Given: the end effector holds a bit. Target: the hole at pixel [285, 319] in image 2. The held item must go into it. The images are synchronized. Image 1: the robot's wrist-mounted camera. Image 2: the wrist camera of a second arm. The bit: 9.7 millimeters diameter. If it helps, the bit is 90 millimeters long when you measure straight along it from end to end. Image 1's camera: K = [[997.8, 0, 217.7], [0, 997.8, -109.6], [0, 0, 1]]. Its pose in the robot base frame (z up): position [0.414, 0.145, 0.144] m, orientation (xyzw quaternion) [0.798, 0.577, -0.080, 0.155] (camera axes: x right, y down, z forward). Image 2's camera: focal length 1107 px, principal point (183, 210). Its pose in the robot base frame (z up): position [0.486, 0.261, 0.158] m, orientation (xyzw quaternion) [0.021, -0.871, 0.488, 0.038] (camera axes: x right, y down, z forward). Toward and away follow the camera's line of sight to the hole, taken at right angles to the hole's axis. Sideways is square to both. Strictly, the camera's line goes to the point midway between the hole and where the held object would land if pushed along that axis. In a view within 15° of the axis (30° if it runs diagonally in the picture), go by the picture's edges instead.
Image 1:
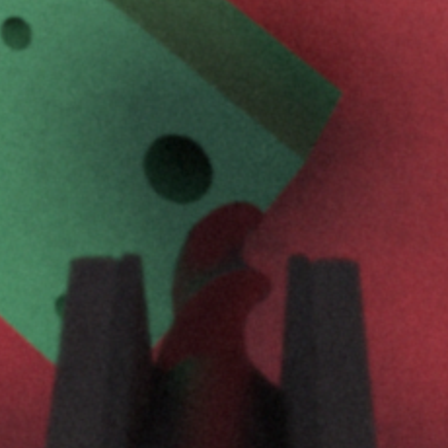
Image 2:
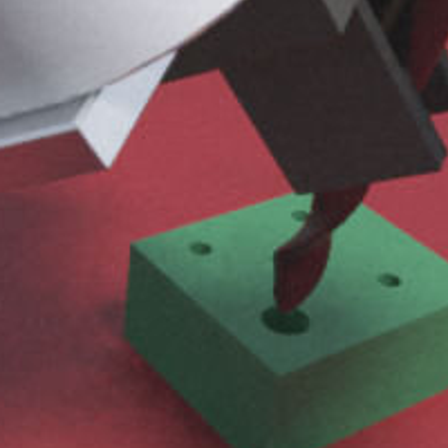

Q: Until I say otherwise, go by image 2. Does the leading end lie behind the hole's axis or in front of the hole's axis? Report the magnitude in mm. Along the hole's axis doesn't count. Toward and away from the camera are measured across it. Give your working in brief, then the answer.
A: Image 2: leading end at (284, 292), hole at (285, 319)
Image 1: leading end at (224, 226), hole at (177, 169)
Let g be the gap along the axis, d the offset away from image 2's camera, and s the offset to the right in image 2
s ≈ -1.2 mm
In image 2 it looks 5.0 mm out along the axis: 0.81 g + 0.59 d = 5.0
In image 1 it looks 8.4 mm across the axis (right is positive): -0.69 d - 0.72 s = 8.4
Solving: g = 14.1 mm, d = -10.9 mm
Final answer: In front, 10.9 mm
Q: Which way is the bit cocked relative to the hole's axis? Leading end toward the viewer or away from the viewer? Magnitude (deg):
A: Away, 19°
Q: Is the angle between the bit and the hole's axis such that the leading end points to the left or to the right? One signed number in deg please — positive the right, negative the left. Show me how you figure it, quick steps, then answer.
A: Leading end at (284, 292)
50 mm back along its center line: (374, 108)
If it were straight, that would be at (325, 40)
The difference has a component of 58.0 px to the right
At about 6.48 px/mm, that's 58.0 / 6.48 = 9.0 mm
Its tail end leans asin(9.0 / 50) = 10° that way, so its leading end points to the left
Final answer: -10
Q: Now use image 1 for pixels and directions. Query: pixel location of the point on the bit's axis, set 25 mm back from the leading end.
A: (221, 299)
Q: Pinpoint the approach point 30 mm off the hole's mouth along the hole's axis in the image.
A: (80, 287)
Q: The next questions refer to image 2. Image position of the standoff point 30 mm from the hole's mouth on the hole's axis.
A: (307, 190)
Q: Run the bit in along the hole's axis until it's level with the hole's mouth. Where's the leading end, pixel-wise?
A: (274, 352)
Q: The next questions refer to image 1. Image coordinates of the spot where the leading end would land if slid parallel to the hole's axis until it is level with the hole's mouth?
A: (257, 175)
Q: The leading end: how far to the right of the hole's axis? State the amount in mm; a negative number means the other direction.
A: +8.9
